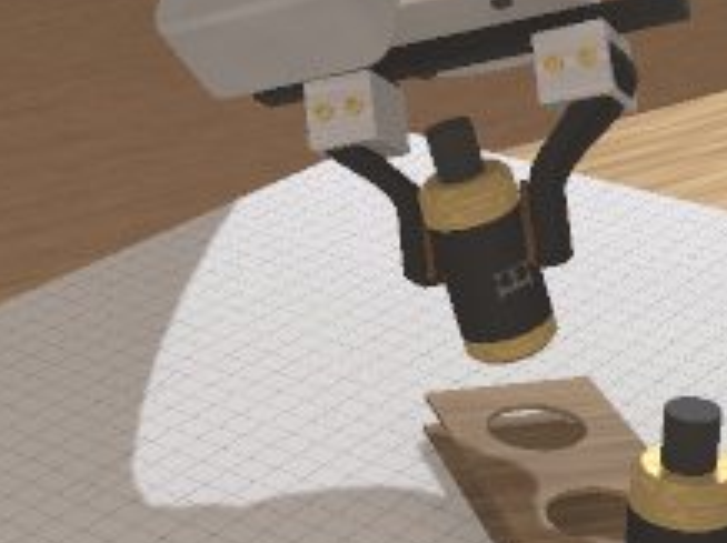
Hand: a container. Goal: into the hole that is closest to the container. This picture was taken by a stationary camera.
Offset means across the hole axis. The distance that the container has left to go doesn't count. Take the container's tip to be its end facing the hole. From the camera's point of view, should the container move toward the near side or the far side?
Toward the far side.
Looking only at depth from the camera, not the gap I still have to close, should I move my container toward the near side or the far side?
Toward the far side.
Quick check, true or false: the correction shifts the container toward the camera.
False
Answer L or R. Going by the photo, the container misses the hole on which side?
L
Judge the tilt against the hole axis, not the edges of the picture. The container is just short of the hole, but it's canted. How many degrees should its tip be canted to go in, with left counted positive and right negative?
+18°
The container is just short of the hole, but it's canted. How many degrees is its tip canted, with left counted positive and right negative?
-18°
